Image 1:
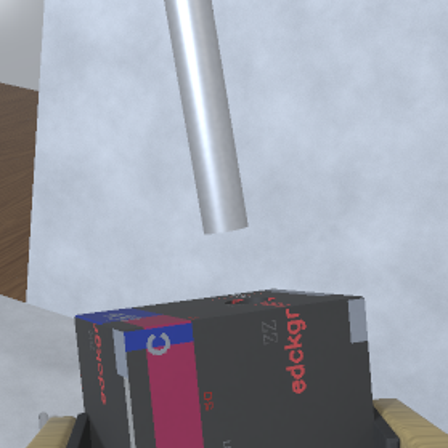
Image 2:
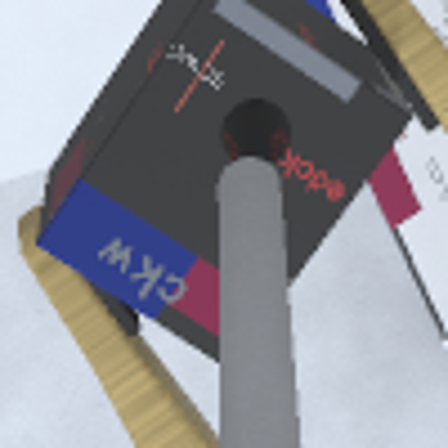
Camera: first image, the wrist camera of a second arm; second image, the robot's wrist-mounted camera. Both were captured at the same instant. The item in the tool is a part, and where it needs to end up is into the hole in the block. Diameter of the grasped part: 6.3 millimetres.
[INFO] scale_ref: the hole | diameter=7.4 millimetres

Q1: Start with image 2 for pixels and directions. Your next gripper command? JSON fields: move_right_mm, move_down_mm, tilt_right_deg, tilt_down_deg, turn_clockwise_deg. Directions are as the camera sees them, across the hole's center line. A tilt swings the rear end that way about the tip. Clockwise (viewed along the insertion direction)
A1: {"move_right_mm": 1.0, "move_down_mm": -3.1, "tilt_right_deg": 1, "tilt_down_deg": -6, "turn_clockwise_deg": 0}
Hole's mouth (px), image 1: [250, 300]
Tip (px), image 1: [226, 230]
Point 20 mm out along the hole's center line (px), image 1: [237, 160]
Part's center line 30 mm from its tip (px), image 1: [189, 10]
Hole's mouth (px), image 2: [255, 134]
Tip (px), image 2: [249, 187]
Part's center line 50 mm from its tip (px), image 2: [258, 400]
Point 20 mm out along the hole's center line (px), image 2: [264, 180]
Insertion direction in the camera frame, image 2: [0.04, -0.41, 0.91]
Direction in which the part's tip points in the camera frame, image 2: [0.06, -0.50, 0.86]
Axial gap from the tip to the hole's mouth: 10.4 mm
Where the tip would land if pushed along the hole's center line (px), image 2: [245, 162]
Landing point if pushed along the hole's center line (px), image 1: [232, 303]
